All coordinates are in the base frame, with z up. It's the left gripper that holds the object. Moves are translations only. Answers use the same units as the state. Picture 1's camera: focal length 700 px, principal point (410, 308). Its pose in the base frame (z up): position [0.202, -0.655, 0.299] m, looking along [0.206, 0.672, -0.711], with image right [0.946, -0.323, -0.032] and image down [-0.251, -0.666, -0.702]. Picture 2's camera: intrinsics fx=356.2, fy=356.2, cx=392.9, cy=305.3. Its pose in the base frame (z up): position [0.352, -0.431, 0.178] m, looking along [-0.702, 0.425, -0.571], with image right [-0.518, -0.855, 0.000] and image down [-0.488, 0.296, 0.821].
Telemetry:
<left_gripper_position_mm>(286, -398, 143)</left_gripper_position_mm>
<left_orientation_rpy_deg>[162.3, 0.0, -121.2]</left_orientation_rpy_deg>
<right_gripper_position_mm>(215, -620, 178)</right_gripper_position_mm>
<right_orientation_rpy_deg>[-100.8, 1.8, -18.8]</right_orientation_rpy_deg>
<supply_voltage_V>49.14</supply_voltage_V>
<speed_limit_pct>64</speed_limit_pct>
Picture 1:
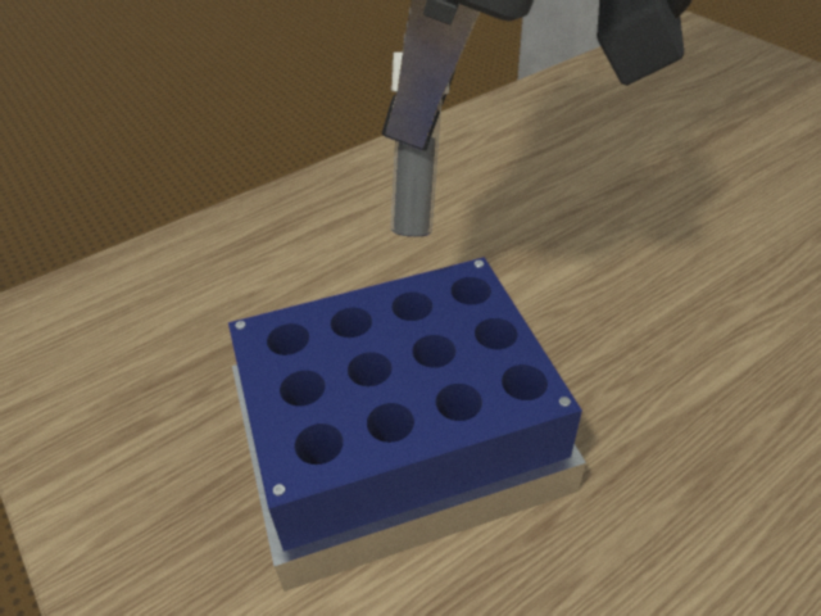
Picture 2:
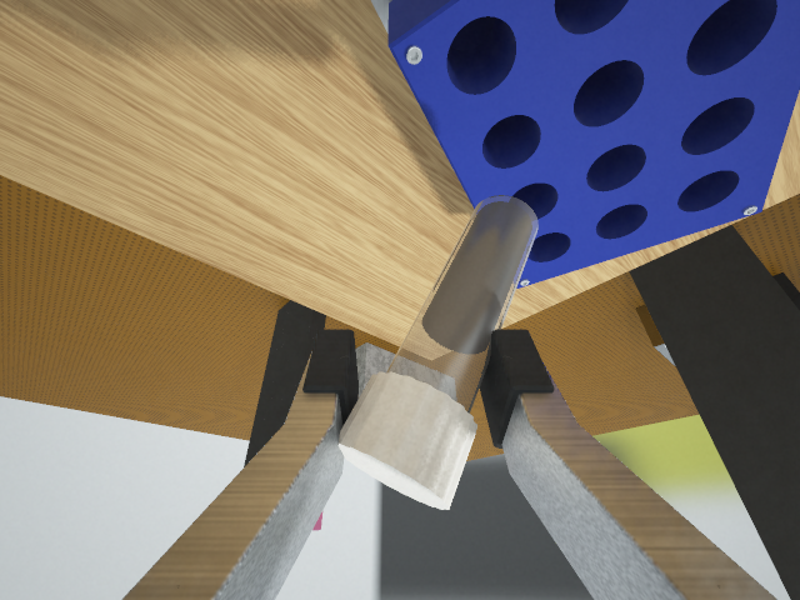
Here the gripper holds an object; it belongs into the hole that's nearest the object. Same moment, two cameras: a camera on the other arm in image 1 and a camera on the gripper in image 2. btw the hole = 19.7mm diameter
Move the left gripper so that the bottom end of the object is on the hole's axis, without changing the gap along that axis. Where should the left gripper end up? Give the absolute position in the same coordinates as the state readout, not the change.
(283, -406, 143)
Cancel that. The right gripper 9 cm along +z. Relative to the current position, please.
(0, 0, 90)
